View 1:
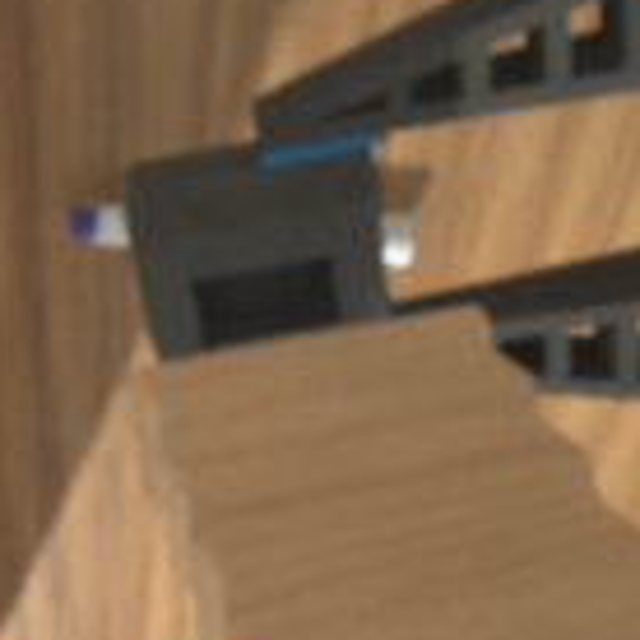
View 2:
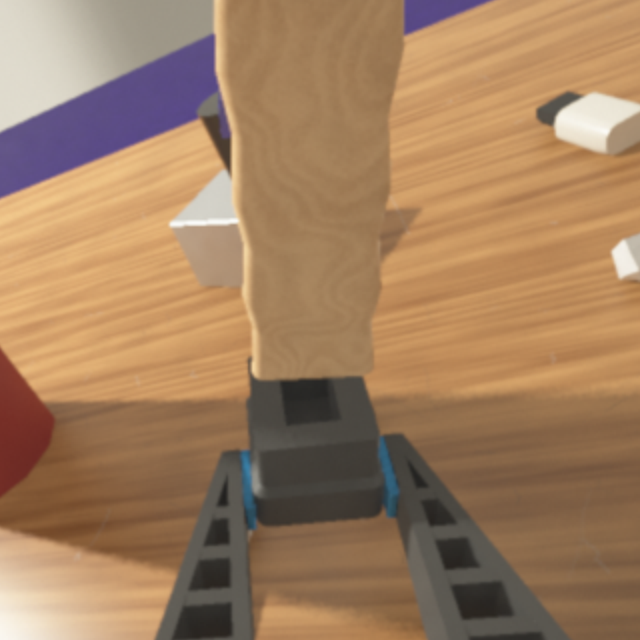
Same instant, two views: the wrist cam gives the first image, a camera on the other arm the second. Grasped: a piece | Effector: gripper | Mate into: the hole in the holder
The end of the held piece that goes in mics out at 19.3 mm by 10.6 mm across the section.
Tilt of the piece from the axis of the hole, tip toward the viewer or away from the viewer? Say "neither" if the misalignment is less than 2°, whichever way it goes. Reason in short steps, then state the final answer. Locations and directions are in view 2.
If it were straight, the piece would be seen about 57° from end-on
It's seen about 47° from end-on
Its rear end leans 57 - 47 = 10° toward the viewer, so its tip points away from the viewer
So: Away
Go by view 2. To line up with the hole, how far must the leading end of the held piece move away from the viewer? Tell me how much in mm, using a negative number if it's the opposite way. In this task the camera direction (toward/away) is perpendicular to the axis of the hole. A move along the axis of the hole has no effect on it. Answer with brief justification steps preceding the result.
View 2: tip at [310, 325], hole at [308, 393]
View 1: tip at [290, 367], hole at [267, 304]
Let g be the gap along the axis, d the offset away from view 2's camera, and s the offset to the right in view 2
s ≈ 1.0 mm
In view 2 it looks 13.4 mm out along the axis: 0.78 g + 0.62 d = 13.4
In view 1 it looks 1.7 mm across the axis (right is positive): -0.99 d + 0.1 s = 1.7
Solving: g = 18.5 mm, d = -1.6 mm
So: 1.6
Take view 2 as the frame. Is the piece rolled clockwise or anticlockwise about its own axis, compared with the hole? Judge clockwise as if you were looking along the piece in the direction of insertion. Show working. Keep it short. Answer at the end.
Across its tip, its midline runs from [285, 326] to [336, 323]
Matched to the hole, that would run from [285, 328] to [336, 321]
So it's rolled about 6° clockwise
So: Clockwise
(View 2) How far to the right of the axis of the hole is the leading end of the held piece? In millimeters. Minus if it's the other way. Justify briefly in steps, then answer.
Tip at [310, 325], hole at [308, 393]
Gap along the axis ≈ 18.4 mm
Pushed straight in, it lands at [312, 397]
Its miss has a component of 4.7 px to the right
Scale that way ≈ 4.65 px/mm
Offset = 4.7 / 4.65 = 1.0 mm
So: 1.0
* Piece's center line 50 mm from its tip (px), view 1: [414, 598]
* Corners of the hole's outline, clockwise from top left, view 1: [190, 281], [333, 255], [341, 327], [203, 352]
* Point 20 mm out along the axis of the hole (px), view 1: [279, 381]
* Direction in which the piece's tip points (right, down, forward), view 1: [-0.23, -0.67, 0.71]
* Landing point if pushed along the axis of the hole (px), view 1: [278, 297]
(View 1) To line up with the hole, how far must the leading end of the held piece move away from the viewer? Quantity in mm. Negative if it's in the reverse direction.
0.8
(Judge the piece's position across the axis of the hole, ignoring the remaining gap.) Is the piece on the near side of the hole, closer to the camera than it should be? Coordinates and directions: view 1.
Yes
